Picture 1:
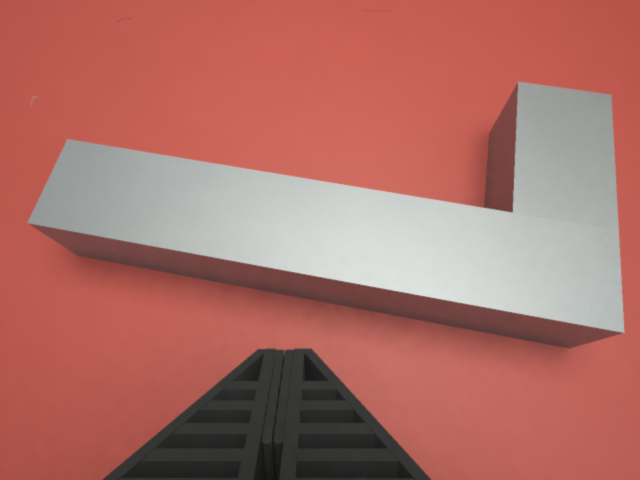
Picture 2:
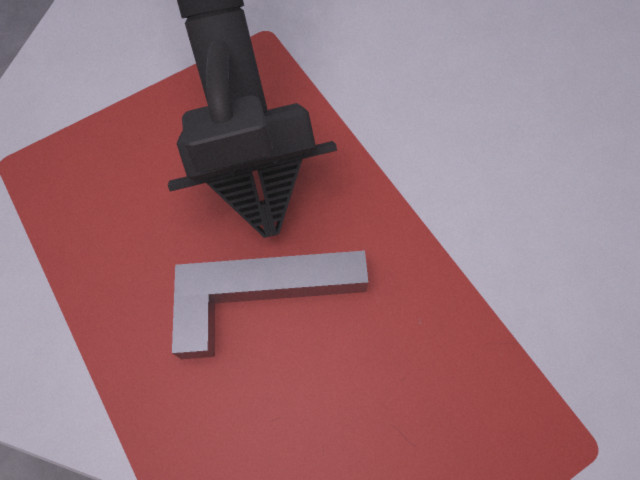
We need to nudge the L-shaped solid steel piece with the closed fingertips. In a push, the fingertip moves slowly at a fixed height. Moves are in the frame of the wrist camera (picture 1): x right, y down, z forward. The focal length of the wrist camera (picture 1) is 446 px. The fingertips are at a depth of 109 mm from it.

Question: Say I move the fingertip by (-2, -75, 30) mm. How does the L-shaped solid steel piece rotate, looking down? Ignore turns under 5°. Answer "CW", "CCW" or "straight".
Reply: CW
